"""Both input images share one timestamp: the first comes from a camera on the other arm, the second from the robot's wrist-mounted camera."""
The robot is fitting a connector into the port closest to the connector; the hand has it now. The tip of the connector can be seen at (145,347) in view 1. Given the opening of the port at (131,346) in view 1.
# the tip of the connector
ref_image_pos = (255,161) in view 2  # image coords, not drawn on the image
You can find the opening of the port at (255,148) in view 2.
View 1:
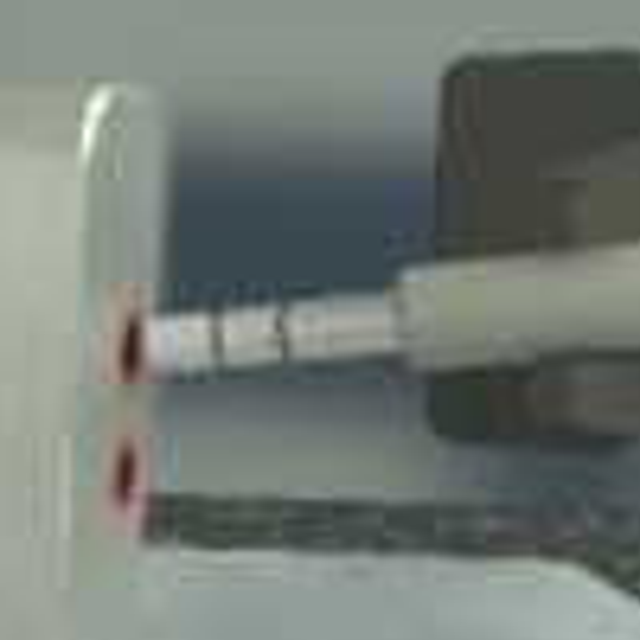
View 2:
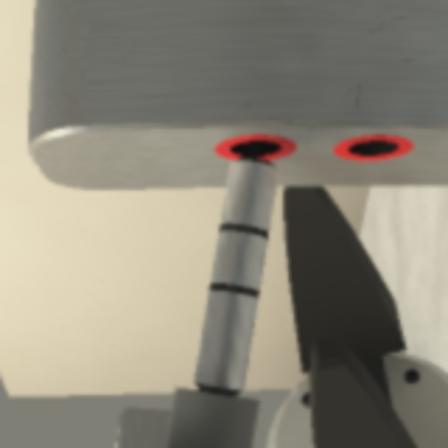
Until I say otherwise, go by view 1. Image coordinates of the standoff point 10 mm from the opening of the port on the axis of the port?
(215,354)
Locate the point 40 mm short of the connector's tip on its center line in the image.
(513,308)
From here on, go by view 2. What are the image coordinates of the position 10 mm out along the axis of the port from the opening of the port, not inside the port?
(258,223)
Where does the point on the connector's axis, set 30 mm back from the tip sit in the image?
(217,393)
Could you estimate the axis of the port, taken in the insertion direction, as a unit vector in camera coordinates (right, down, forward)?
[-0.04, -0.99, 0.10]
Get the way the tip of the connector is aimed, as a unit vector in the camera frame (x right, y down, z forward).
[0.16, -0.99, 0.05]
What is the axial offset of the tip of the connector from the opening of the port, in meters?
0.002 m
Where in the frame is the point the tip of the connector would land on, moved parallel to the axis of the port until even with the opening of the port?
(255,148)
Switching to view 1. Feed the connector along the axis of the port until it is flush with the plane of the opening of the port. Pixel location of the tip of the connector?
(131,346)
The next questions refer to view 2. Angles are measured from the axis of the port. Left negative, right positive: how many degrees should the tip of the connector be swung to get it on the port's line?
-11°
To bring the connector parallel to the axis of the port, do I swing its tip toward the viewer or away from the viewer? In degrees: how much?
away, 3 deg
